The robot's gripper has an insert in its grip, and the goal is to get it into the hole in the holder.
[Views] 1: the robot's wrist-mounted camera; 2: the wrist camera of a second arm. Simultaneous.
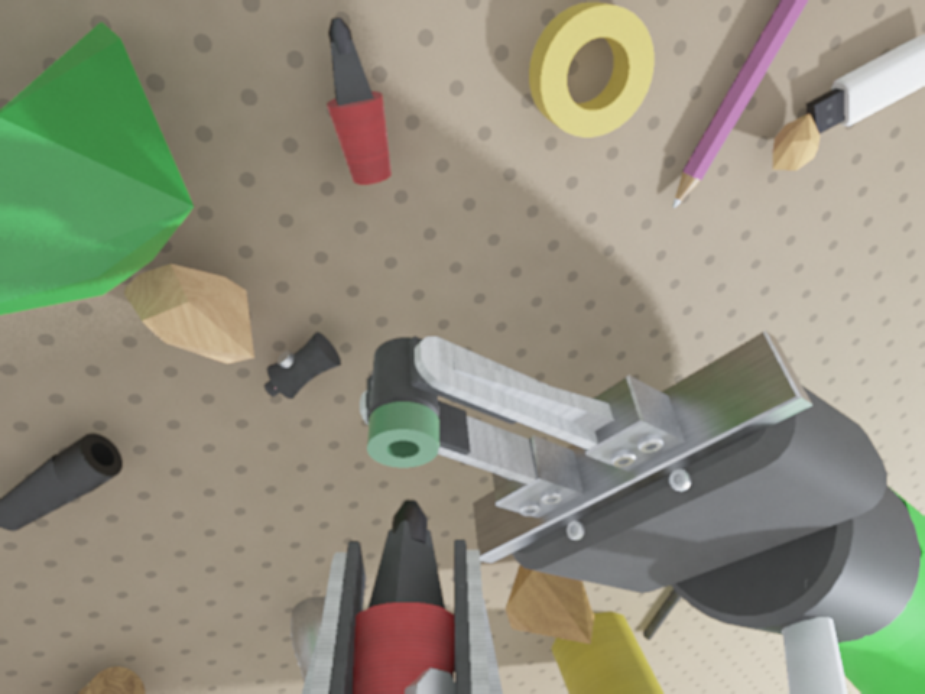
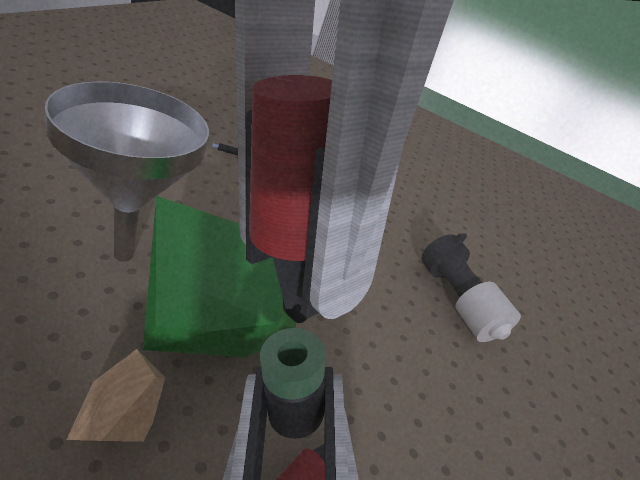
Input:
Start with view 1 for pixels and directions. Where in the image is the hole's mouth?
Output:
(403, 449)
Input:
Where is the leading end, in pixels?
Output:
(410, 503)
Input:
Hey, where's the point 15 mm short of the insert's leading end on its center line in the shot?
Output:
(407, 587)
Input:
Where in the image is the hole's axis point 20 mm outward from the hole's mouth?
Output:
(400, 551)
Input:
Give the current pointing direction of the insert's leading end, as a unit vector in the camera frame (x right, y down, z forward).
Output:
[-0.03, -0.72, 0.69]
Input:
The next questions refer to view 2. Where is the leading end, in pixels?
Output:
(299, 318)
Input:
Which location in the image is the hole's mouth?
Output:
(292, 353)
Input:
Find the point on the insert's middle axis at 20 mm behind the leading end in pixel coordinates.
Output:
(299, 232)
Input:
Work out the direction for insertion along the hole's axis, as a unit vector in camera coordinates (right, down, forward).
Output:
[0.00, 0.79, 0.62]
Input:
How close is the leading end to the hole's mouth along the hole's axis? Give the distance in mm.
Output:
11.7 mm
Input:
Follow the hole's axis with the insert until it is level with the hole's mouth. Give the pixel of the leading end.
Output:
(301, 355)
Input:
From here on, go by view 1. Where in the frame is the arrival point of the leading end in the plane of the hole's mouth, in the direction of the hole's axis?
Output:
(411, 446)
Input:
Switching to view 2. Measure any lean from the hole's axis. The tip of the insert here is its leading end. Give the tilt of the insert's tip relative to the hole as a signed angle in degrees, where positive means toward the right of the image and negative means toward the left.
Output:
-2°
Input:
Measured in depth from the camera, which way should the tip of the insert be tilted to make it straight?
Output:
Away from the camera
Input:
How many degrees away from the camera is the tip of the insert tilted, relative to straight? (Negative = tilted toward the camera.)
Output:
-2°
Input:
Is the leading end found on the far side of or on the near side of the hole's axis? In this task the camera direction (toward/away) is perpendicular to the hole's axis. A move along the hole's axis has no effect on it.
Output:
Near side
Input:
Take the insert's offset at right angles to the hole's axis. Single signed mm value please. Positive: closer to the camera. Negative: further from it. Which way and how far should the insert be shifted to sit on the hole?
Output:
-0.7
